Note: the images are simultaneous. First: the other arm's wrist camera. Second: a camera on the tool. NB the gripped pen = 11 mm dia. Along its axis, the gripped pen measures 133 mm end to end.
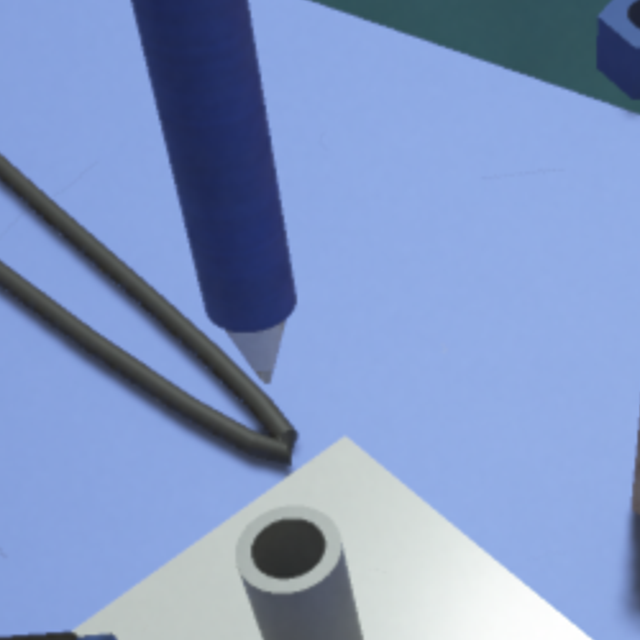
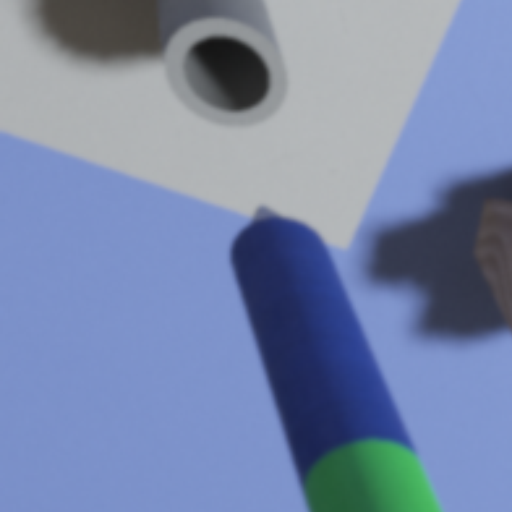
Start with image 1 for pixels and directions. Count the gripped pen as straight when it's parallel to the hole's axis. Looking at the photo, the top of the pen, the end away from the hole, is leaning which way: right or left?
right

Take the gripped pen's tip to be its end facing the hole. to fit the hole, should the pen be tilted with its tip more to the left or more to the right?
right

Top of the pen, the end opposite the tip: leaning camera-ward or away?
Away

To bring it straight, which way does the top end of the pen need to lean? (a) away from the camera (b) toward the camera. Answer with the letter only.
b

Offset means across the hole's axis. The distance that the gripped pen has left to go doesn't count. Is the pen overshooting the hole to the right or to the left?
right

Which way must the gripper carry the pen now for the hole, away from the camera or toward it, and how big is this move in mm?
Away from the camera, 1.4 mm.
